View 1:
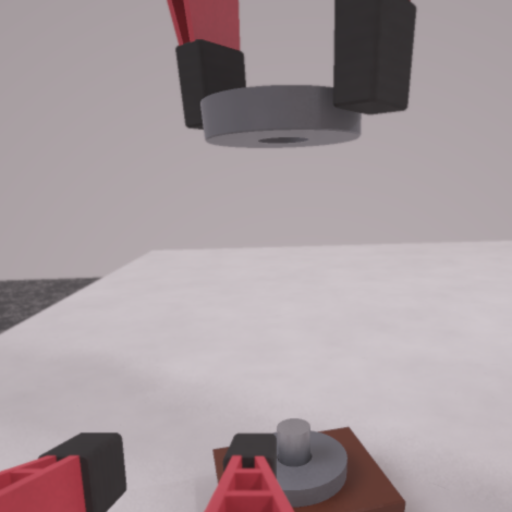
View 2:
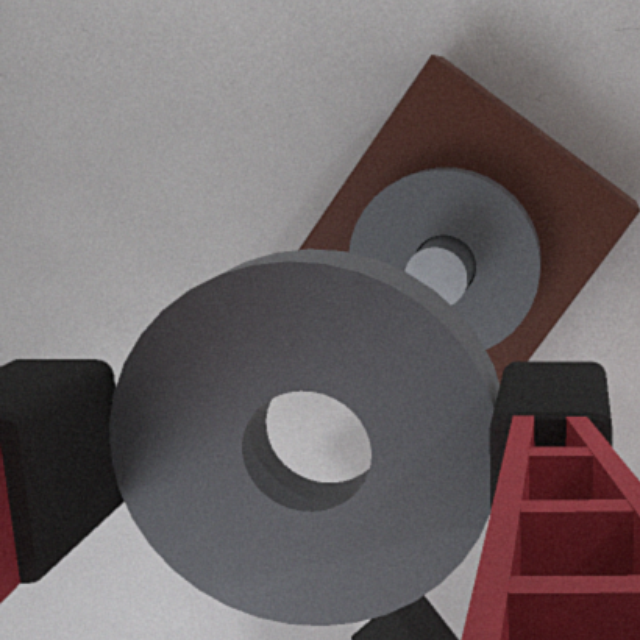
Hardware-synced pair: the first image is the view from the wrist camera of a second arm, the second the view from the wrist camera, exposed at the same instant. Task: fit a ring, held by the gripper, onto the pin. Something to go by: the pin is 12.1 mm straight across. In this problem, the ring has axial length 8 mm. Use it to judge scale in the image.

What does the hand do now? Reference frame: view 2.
It's lined up and straight, so push it straight on.
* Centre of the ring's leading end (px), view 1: (283, 140)
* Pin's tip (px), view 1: (293, 426)
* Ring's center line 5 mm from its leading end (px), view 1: (282, 116)
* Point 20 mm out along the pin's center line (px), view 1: (291, 375)
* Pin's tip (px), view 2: (435, 278)
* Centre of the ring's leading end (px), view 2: (326, 427)
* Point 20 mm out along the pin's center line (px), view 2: (419, 300)
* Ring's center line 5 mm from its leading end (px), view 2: (313, 443)
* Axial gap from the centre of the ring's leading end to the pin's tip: 85.2 mm
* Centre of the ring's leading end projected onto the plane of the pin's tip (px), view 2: (436, 278)
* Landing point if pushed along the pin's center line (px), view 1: (293, 426)
